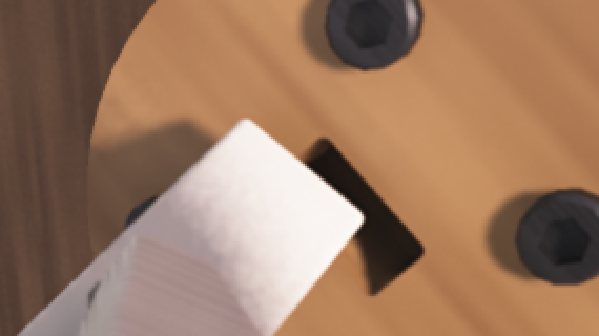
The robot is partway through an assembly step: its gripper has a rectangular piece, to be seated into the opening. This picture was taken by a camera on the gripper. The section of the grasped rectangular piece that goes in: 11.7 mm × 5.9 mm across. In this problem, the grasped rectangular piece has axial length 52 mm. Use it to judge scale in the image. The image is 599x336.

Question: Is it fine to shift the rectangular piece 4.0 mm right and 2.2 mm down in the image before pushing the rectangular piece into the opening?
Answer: Not yet. Swing the rectangular piece's back end 13.3° up in the image, pivoting on its tip. Twist it 5.5° clockwise, as seen from its back end. Then make that move, and guide it straight in.

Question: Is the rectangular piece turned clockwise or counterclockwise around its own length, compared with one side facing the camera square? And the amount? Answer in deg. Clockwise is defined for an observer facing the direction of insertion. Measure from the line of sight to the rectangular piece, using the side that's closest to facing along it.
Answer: Counterclockwise, 2.4°

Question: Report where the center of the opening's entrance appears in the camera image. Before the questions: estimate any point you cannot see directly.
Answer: (347, 217)

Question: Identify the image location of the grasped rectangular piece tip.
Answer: (283, 192)

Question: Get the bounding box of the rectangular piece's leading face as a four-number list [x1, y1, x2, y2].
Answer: [205, 115, 366, 266]

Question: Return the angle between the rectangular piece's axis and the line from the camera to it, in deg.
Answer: 36.7°

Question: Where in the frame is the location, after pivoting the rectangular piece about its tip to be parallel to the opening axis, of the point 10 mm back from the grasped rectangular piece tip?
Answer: (226, 227)

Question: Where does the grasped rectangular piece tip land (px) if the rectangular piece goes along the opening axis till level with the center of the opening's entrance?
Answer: (301, 181)

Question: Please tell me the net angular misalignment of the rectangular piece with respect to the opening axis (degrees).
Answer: 13.3°
